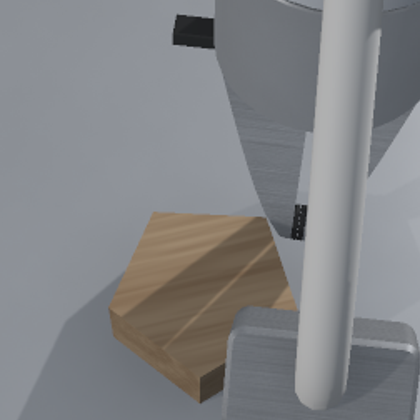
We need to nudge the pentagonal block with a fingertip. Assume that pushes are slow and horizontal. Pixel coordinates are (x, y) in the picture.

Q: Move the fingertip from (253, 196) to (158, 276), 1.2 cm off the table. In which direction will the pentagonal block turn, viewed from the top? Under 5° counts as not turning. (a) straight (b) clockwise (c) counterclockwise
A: c
